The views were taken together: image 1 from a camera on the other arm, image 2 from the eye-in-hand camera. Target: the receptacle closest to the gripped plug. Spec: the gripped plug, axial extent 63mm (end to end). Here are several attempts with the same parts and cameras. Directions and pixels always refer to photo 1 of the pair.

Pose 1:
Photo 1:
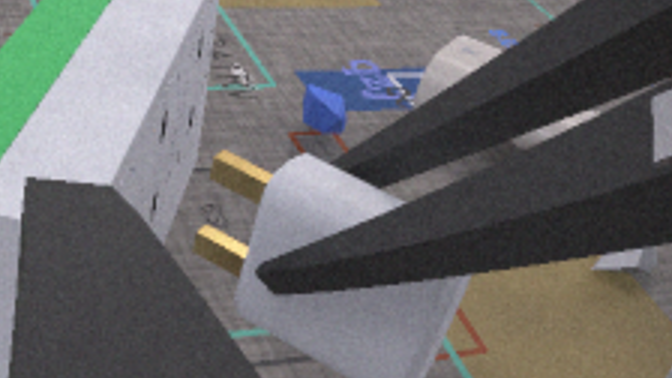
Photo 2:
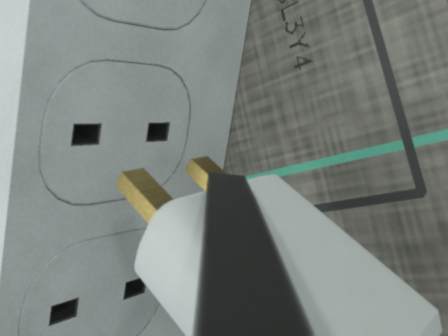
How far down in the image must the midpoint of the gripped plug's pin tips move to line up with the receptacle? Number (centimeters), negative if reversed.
-0.6
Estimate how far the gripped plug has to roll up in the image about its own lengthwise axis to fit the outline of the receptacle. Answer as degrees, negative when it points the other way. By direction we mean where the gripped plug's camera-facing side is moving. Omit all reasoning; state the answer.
2
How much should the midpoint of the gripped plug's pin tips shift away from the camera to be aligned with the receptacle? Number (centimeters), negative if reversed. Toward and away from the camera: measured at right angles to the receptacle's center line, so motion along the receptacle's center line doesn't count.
0.3
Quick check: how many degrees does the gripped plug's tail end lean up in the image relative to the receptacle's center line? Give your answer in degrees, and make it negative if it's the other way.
-15
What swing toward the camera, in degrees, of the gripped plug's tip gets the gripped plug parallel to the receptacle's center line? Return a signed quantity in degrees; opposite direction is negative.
15
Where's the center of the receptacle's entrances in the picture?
(159, 166)
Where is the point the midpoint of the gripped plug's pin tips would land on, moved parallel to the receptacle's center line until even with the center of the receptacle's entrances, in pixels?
(152, 189)
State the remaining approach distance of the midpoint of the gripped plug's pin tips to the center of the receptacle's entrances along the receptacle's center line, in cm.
1.3 cm

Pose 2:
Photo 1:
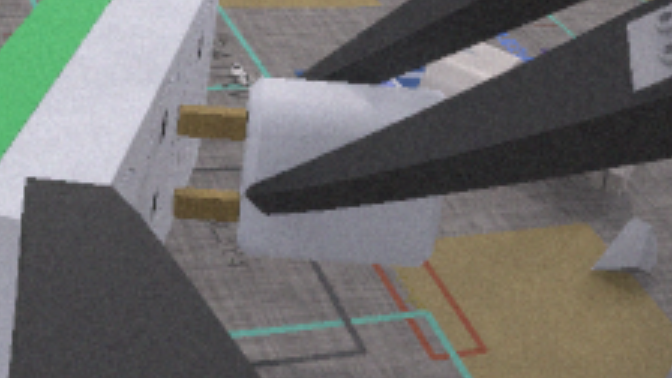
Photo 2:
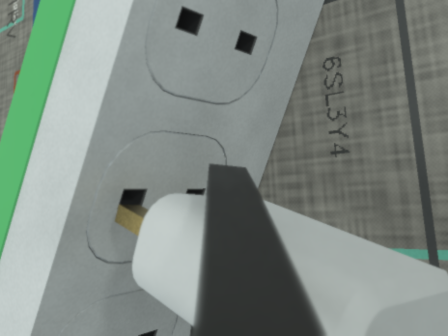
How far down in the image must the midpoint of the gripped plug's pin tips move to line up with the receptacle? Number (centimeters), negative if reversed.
0.2
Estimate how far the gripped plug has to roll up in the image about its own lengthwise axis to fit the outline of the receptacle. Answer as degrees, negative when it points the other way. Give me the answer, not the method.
-3
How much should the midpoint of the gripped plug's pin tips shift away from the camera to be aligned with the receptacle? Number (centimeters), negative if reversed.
0.4
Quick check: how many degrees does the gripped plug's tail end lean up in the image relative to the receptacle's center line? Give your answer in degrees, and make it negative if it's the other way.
8
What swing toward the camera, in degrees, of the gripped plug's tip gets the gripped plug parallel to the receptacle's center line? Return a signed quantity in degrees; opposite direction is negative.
-5
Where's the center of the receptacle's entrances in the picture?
(159, 166)
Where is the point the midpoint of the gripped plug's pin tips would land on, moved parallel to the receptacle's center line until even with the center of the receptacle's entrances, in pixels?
(158, 158)
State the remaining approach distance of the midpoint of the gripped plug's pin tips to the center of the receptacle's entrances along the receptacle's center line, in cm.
0.4 cm

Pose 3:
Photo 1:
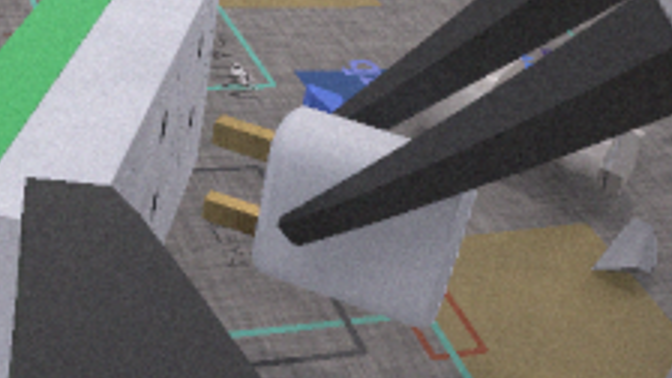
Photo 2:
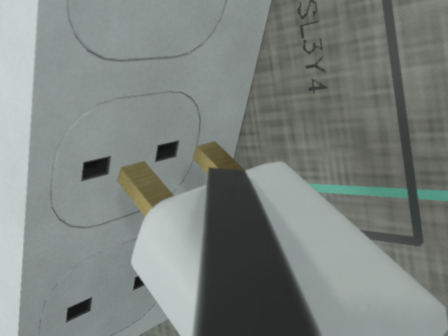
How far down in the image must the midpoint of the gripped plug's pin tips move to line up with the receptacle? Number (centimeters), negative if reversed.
0.2
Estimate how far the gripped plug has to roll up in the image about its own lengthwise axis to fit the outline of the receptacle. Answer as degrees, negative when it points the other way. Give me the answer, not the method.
2
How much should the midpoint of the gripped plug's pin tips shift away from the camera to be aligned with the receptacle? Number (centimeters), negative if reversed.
-0.6
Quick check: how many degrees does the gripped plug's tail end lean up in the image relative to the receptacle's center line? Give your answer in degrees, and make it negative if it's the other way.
-6
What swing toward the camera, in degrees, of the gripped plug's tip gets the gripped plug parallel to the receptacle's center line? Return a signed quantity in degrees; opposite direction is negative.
10
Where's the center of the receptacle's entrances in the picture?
(159, 166)
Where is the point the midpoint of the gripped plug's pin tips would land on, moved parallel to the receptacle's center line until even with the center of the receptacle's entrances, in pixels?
(164, 157)
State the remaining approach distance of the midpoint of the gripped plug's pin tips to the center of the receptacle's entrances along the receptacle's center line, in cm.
1.1 cm

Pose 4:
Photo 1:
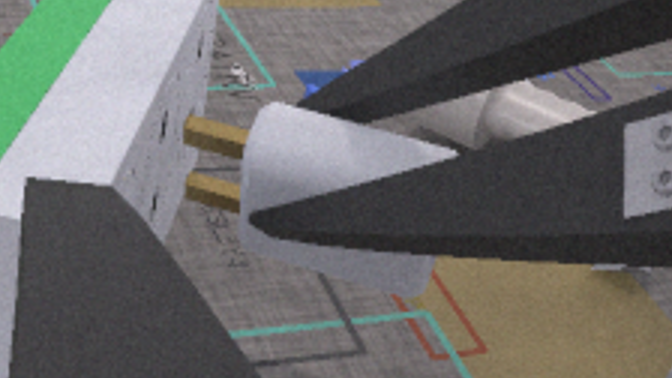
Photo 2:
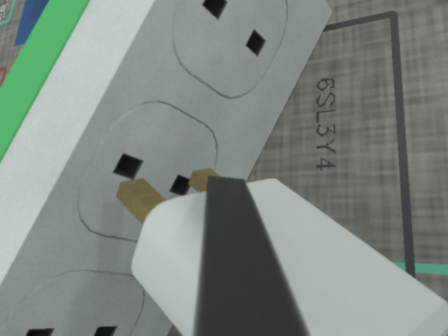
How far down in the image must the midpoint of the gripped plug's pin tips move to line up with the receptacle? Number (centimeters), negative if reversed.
0.3
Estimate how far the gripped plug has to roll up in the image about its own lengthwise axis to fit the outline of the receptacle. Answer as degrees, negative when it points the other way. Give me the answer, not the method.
23
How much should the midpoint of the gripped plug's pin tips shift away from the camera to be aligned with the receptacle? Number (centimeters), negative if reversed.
0.1
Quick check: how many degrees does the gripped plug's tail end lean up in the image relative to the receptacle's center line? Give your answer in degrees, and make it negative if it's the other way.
-4
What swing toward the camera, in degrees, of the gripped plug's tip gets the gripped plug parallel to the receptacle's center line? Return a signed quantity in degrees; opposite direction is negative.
6
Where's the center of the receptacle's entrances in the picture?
(159, 166)
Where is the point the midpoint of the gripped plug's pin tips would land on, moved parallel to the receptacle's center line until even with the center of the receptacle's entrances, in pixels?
(161, 152)
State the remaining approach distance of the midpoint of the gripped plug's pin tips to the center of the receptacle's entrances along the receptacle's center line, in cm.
0.6 cm

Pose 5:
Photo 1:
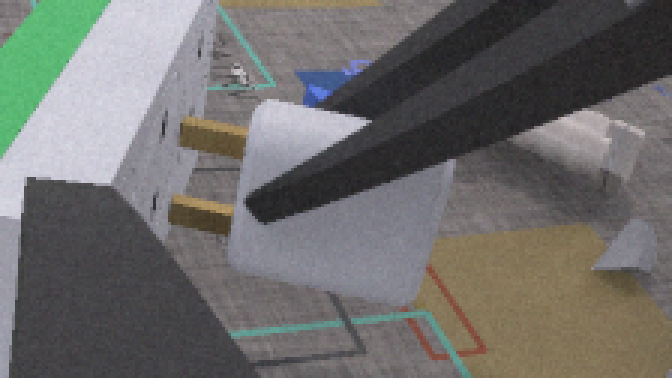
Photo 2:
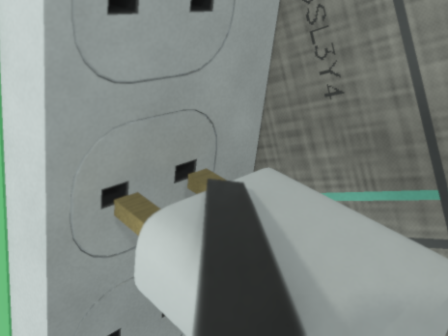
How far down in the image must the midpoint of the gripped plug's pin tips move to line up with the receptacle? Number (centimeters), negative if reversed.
0.0
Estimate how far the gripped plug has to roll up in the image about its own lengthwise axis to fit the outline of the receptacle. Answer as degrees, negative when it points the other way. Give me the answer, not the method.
0
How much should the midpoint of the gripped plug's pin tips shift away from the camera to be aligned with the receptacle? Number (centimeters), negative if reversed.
0.0
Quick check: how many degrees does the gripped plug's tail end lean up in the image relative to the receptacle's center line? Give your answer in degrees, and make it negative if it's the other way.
0
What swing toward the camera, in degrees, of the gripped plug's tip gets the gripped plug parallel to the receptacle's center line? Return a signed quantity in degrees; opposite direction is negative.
0
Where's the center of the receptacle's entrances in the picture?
(159, 166)
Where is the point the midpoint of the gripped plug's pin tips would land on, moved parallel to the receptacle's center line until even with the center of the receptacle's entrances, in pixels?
(159, 166)
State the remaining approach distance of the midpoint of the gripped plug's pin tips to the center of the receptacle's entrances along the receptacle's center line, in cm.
0.4 cm
